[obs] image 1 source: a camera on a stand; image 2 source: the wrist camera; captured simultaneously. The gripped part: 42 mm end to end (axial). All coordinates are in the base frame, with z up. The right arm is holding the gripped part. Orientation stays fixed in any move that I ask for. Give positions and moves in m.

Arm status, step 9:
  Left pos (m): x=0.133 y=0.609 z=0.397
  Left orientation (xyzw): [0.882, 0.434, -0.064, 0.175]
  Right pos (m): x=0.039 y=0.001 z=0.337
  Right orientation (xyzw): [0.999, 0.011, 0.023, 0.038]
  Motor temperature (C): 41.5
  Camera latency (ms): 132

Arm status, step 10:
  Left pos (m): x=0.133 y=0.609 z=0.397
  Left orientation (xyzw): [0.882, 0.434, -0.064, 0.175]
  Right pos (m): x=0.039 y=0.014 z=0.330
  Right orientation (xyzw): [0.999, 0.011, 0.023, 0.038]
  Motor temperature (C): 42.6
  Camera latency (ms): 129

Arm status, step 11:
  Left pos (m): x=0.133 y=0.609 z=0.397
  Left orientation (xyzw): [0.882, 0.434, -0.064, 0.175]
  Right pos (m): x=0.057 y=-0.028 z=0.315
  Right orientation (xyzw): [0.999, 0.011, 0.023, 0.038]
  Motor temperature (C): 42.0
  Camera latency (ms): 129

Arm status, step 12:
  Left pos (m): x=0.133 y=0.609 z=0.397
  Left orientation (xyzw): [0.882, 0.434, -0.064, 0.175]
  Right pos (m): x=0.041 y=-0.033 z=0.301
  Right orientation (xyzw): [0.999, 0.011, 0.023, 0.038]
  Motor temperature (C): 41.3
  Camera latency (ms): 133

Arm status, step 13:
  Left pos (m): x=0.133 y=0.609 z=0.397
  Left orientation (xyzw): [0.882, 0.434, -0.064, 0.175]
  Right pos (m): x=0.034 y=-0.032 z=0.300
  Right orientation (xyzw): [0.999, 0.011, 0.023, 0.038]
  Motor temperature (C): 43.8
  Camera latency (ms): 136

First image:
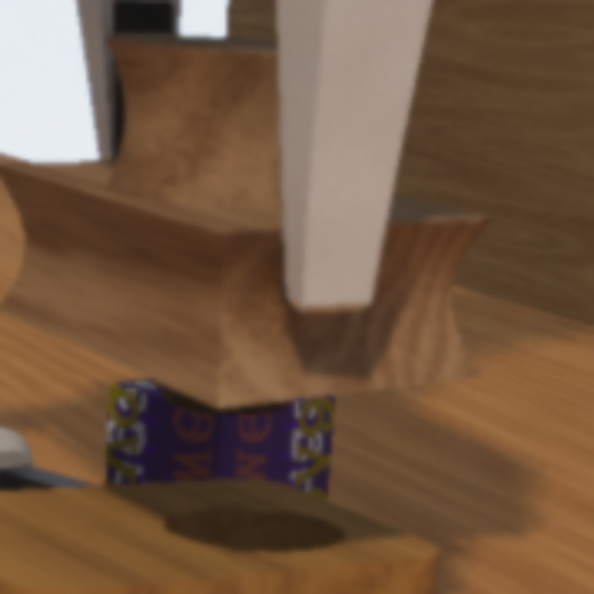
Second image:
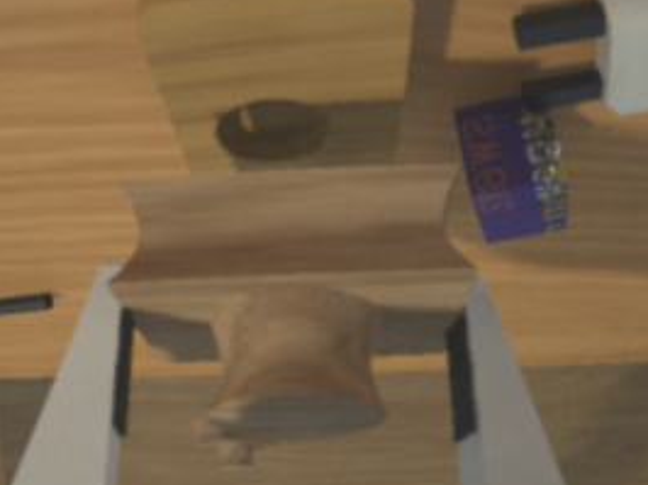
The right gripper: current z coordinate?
0.300
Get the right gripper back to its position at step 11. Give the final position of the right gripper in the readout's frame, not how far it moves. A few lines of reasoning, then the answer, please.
Now at x=0.034 y=-0.032 z=0.300
Move by x=0.023 y=0.004 z=0.015
x: 0.034 + 0.023 = 0.057
y: -0.032 + 0.004 = -0.028
z: 0.300 + 0.015 = 0.315
Answer: x=0.057 y=-0.028 z=0.315
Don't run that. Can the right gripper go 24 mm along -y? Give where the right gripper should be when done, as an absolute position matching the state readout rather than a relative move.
x=0.034 y=-0.056 z=0.300
